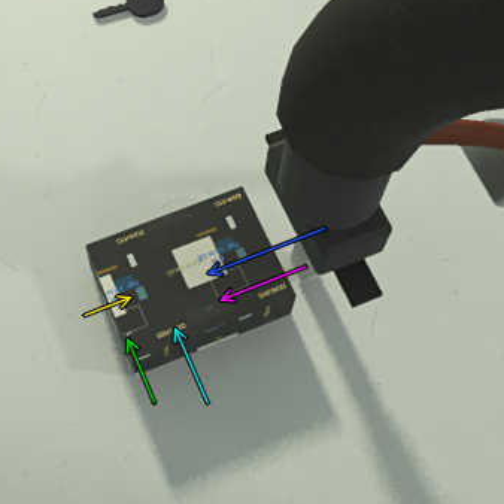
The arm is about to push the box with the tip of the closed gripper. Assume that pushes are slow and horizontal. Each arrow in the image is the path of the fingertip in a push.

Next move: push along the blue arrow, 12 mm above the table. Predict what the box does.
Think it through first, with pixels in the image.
The push goes from (324, 228) to (209, 273).
In the image, it goes mostly left.
The center of mass is at (189, 279).
The push's line passes through the center of mass.
Pushing left, through the center of mass, slides it with almost no turn.
Answer: It slides along with almost no turn.
